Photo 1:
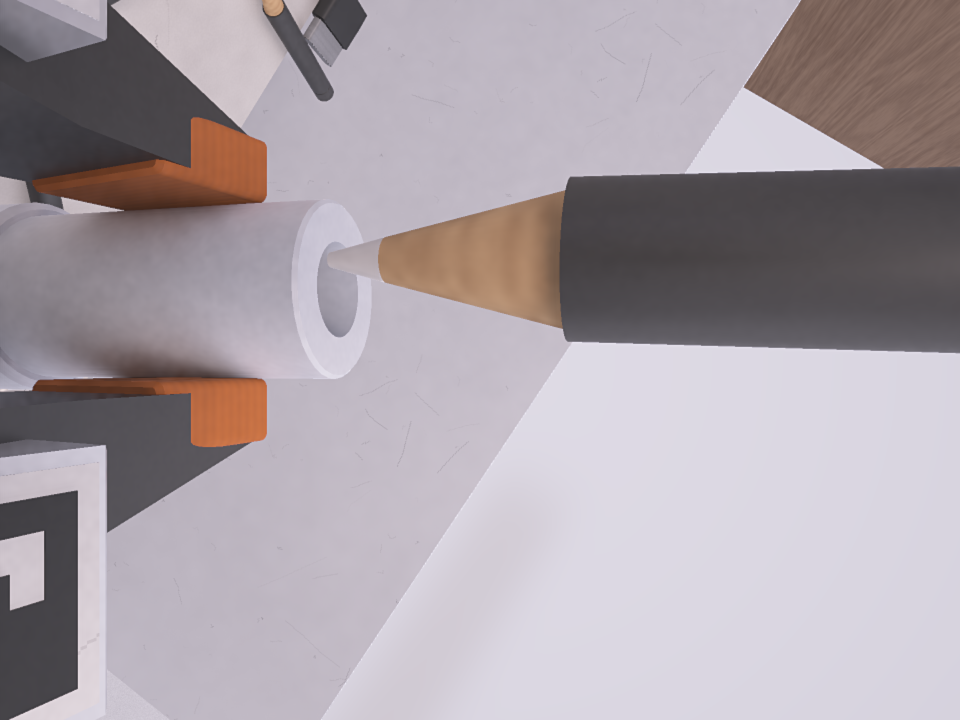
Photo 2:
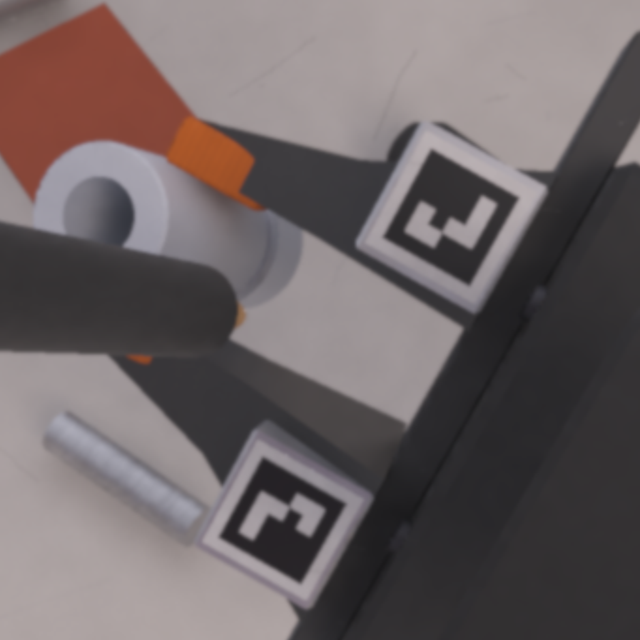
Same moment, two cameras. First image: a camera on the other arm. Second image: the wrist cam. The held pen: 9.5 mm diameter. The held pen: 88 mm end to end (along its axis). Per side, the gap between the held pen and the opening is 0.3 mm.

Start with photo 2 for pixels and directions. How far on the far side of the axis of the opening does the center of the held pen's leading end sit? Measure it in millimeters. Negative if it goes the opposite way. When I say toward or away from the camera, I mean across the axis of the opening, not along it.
-25.6

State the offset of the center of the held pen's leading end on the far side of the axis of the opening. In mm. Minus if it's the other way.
-25.6

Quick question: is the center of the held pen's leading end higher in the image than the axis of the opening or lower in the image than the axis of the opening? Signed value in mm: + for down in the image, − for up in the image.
9.7

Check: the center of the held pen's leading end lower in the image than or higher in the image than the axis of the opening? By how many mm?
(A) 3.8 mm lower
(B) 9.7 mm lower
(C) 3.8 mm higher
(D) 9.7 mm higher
B

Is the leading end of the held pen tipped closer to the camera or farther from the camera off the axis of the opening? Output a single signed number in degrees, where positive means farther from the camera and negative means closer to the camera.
1
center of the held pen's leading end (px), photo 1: (330, 259)
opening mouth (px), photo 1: (338, 289)
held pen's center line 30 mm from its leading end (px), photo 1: (844, 261)
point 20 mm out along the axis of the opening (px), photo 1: (526, 285)
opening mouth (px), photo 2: (98, 216)
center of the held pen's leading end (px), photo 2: (245, 316)
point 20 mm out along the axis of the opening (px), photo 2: (15, 201)
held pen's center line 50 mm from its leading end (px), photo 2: (21, 289)
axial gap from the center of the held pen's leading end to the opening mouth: 12.2 mm
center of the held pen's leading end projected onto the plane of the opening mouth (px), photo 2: (281, 317)
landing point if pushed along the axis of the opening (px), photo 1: (165, 265)

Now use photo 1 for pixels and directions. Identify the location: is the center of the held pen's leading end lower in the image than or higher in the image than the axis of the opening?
higher

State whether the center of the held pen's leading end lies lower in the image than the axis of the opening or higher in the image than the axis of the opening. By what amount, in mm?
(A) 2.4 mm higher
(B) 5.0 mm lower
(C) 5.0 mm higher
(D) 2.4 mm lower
A
